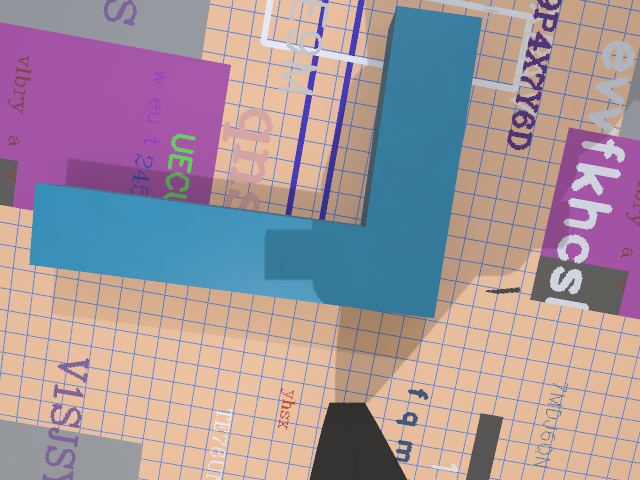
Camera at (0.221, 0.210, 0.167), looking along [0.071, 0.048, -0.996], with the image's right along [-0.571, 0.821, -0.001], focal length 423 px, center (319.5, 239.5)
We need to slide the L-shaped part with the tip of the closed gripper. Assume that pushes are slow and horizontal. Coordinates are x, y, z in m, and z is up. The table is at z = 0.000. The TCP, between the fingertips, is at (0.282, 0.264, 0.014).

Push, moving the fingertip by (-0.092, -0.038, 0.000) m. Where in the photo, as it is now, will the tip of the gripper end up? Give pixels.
(407, 156)

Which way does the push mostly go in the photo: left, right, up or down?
up

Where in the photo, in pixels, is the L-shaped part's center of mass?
(300, 208)

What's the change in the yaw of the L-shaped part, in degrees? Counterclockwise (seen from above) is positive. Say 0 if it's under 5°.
35
